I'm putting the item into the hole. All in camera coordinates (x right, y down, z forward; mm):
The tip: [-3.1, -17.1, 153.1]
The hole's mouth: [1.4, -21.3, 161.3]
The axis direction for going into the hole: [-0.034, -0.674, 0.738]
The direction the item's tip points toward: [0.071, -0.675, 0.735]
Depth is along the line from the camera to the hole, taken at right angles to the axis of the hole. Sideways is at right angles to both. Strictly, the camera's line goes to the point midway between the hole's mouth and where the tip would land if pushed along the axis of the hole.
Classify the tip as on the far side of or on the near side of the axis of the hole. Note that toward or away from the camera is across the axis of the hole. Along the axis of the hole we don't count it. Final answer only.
near side

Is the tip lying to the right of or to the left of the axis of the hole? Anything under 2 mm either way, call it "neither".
left

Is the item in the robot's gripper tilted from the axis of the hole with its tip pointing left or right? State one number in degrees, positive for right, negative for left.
6
